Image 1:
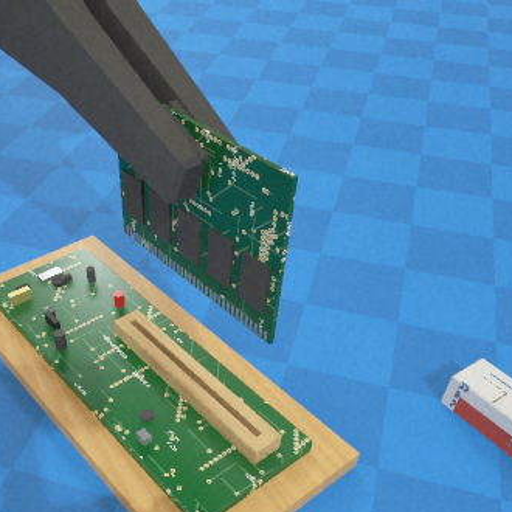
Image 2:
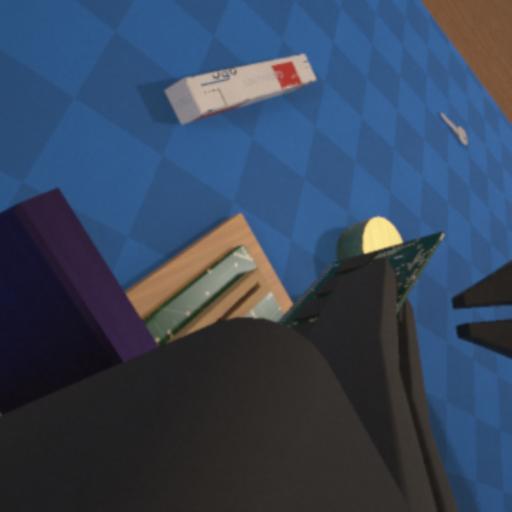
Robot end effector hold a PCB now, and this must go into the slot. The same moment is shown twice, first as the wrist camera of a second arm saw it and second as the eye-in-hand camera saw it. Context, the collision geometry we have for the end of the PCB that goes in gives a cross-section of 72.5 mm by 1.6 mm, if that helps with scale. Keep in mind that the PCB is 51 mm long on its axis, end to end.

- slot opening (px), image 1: (190, 372)
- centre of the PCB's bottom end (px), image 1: (191, 282)
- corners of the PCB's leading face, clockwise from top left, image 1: (126, 234), (130, 232), (269, 340), (265, 342)
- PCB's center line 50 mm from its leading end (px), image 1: (193, 126)
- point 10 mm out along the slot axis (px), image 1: (190, 352)
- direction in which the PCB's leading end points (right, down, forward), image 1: [0.00, 0.69, 0.73]
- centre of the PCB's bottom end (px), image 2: (281, 320)
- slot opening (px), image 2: (202, 338)
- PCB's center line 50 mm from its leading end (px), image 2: (404, 292)
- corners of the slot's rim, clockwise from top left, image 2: (125, 406), (257, 283), (259, 287), (129, 412)
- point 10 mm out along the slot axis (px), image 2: (220, 334)
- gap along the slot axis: 4.12 cm
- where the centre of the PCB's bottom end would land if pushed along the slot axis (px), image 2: (203, 338)
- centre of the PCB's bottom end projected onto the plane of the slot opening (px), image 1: (190, 372)
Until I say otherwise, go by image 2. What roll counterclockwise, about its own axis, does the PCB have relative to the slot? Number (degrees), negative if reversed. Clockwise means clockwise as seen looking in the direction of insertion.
0
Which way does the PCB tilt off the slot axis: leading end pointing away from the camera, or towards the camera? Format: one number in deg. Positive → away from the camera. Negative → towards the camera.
0
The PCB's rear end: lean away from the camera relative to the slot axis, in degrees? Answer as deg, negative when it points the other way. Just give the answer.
0
